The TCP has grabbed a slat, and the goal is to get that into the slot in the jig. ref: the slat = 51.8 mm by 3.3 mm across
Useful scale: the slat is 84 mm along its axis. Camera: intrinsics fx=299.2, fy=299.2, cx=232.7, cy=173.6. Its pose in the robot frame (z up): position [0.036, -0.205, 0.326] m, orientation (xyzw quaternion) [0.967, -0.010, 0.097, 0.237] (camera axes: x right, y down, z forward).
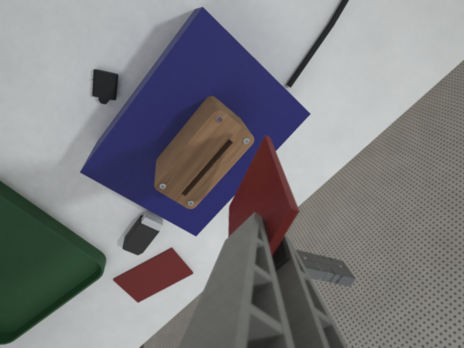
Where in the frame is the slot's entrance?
(206, 168)
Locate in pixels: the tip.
(248, 173)
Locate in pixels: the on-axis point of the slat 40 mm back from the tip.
(252, 205)
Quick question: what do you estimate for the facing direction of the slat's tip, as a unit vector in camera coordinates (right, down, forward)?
[0.00, -0.40, 0.92]
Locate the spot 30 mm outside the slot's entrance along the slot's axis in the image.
(212, 190)
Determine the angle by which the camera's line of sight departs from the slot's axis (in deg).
27°
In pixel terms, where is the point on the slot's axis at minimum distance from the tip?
(211, 189)
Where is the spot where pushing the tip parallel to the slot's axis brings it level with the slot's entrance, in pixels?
(238, 154)
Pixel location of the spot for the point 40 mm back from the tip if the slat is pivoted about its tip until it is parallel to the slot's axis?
(267, 210)
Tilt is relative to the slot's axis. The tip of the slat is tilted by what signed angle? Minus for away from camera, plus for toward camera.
-8°
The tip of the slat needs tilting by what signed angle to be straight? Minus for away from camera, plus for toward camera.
+8°
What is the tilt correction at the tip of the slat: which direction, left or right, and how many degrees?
Left, 9°
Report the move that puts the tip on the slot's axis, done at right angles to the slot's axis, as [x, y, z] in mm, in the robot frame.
[-22.7, -9.6, 0.0]
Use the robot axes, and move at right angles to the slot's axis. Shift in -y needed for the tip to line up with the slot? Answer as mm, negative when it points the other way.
10
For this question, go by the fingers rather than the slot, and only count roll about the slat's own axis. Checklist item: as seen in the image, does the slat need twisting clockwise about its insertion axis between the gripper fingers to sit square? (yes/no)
Yes
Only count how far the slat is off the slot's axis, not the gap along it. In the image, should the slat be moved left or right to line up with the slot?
Left
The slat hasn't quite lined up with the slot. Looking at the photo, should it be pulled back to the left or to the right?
It should be pulled back to the left.
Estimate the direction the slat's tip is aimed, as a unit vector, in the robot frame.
[0.19, -0.07, -0.98]
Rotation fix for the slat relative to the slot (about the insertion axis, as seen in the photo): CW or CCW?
CW
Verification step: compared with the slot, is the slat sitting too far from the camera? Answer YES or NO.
NO
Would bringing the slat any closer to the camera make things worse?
Yes
